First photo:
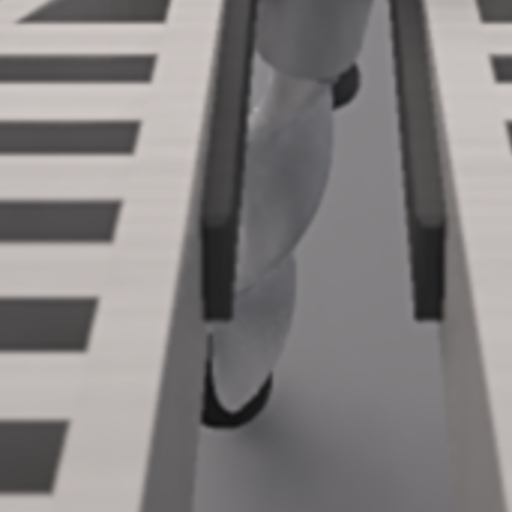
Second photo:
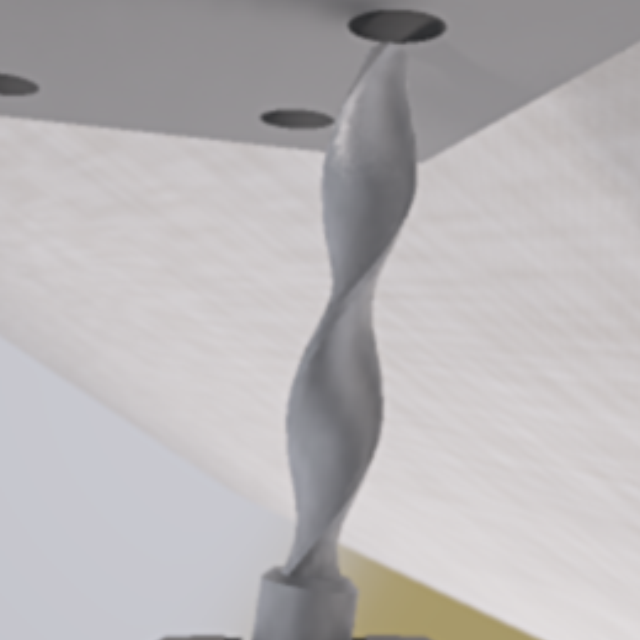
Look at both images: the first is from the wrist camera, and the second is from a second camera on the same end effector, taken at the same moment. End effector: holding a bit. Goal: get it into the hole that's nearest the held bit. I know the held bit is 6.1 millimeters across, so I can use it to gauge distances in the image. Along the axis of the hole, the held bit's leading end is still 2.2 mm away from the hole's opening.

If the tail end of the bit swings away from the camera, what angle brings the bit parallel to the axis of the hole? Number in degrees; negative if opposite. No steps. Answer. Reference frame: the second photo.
1
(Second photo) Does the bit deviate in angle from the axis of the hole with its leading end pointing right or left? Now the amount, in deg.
right, 6°
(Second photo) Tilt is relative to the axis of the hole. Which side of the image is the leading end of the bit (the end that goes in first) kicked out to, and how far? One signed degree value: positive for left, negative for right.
-6°
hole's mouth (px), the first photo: (224, 378)
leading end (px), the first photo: (233, 362)
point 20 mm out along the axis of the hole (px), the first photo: (228, 198)
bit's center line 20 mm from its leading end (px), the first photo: (273, 182)
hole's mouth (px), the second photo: (397, 27)
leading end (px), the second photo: (387, 59)
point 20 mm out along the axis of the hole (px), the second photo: (383, 336)
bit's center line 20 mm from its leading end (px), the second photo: (341, 366)
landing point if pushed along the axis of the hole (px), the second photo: (388, 26)
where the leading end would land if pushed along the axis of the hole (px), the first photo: (233, 380)
